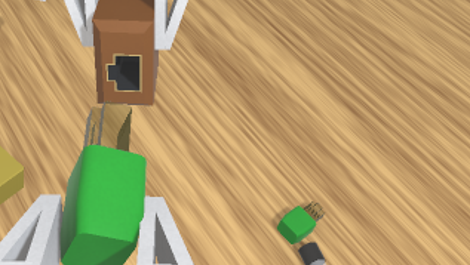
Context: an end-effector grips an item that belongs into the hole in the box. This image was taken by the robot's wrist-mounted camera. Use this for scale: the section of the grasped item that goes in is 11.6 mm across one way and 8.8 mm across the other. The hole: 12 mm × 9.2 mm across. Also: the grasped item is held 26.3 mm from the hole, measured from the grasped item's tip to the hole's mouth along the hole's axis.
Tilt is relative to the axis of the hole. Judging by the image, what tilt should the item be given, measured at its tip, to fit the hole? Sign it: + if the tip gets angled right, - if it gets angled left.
5°

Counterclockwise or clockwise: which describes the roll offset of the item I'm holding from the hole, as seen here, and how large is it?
Clockwise, 20°.

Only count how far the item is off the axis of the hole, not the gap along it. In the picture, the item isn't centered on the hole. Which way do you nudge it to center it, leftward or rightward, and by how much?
Rightward, 1.9 mm

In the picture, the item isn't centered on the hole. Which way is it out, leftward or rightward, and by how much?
Leftward, 1.9 mm

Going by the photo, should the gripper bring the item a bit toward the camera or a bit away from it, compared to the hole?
A bit away from the camera, 5.0 mm.

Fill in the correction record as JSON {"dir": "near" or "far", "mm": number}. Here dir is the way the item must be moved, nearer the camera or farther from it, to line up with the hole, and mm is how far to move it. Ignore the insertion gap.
{"dir": "far", "mm": 5.0}

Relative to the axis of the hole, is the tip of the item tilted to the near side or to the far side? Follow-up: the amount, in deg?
13 deg to the near side

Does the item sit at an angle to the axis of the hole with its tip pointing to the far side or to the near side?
Near side
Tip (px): (111, 116)
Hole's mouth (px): (127, 73)
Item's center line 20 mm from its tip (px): (104, 189)
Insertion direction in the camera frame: [0.06, -0.54, 0.84]
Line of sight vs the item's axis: 52 deg
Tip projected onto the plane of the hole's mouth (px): (124, 57)
